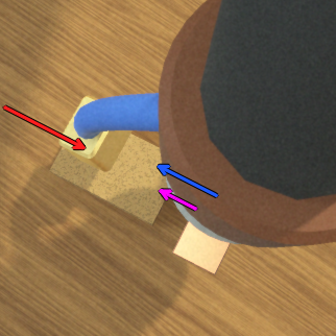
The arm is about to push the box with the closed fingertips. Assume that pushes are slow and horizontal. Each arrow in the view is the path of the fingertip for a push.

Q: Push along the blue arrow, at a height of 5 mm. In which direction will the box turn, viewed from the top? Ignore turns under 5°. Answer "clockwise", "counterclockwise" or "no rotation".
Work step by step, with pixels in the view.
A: The push goes from (216, 195) to (159, 166).
In the view, it goes mostly left.
The center of mass is at (118, 168).
The push's line passes above the center of mass.
Pushing left, above the center of mass, turns it counterclockwise.
Answer: counterclockwise
